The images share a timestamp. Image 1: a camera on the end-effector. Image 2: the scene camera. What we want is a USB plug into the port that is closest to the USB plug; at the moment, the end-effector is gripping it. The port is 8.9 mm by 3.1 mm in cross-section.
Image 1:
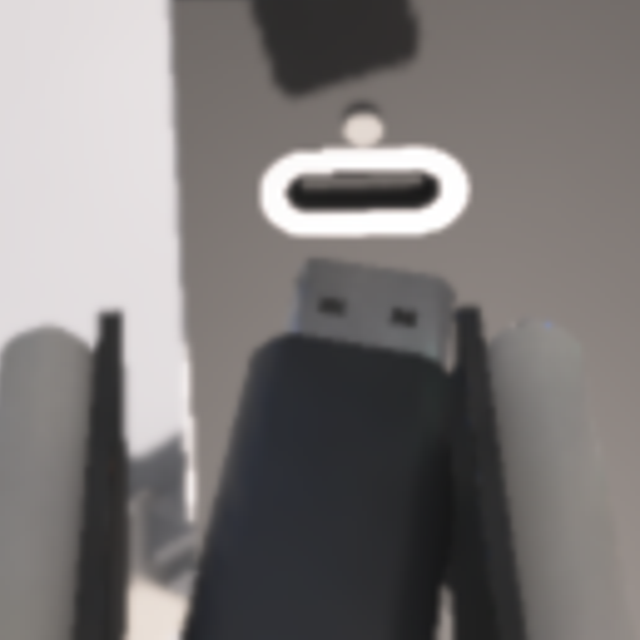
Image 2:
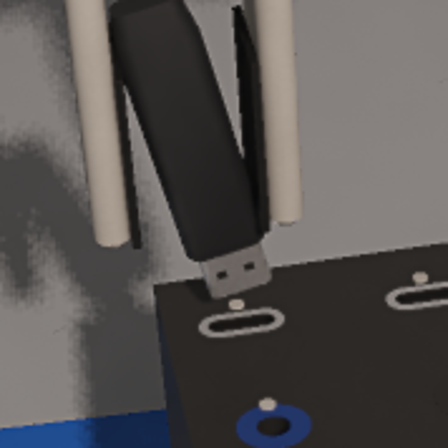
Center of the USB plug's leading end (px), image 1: x=376, y=282
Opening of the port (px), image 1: x=363, y=191
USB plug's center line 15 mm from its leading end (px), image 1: x=329, y=535
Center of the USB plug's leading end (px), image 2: x=241, y=287
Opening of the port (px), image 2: x=241, y=323
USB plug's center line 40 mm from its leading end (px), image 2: x=147, y=13
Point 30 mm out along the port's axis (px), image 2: x=224, y=116
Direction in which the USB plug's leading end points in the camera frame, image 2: [0.28, 0.82, 0.51]
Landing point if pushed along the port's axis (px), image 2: x=244, y=325
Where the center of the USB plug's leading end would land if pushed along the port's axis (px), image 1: x=369, y=200

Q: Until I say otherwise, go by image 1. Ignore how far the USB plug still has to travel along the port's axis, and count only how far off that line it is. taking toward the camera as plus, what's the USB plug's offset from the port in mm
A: -0.6 mm

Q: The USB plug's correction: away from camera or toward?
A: Toward the camera.

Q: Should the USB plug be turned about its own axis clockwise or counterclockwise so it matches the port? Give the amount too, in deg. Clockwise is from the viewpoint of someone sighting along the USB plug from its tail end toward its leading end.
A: Counterclockwise, 1.4°

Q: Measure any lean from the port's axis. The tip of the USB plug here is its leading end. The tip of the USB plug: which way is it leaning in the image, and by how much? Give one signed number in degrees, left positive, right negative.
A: -12.2°

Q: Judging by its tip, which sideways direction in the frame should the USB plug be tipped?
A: Left
